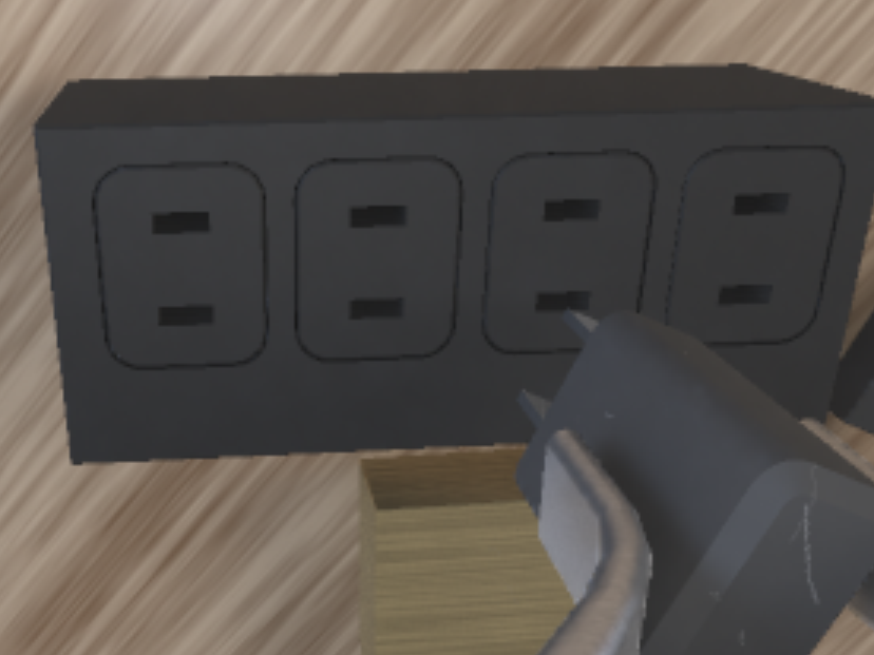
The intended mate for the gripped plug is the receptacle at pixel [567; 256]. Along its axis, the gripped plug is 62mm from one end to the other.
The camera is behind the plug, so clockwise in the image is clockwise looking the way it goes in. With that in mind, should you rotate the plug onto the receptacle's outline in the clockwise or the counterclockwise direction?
Rotate it in the counterclockwise direction.
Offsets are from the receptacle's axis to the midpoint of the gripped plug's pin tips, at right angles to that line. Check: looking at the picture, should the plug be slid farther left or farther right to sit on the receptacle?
Farther right
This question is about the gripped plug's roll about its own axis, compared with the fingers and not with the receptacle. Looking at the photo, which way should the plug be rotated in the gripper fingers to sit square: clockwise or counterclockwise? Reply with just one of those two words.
counterclockwise
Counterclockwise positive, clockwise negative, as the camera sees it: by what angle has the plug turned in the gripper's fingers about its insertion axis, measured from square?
-24°
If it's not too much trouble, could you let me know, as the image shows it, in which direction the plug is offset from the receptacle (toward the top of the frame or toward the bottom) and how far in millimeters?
Toward the bottom of the frame, 13.1 mm
